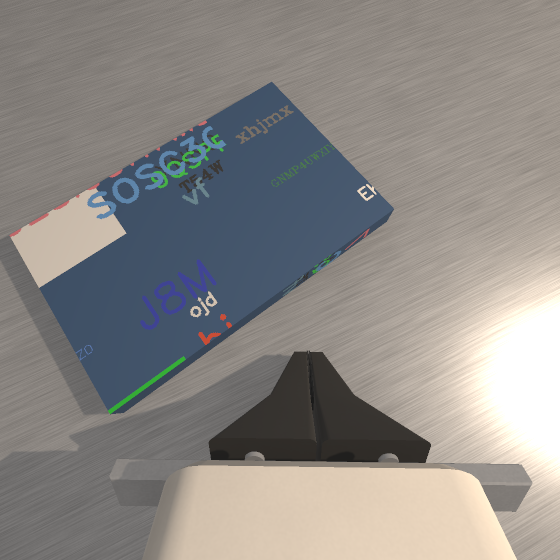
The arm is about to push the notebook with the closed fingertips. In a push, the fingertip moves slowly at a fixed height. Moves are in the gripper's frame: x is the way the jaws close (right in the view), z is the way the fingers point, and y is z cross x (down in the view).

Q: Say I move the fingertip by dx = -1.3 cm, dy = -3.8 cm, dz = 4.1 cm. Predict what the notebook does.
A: It slides, and turns counterclockwise by about 15° (seen from above).

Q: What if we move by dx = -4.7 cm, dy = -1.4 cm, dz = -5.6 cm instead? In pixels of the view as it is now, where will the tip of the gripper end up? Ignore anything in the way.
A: (132, 471)

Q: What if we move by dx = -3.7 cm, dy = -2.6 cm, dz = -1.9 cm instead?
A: (199, 338)
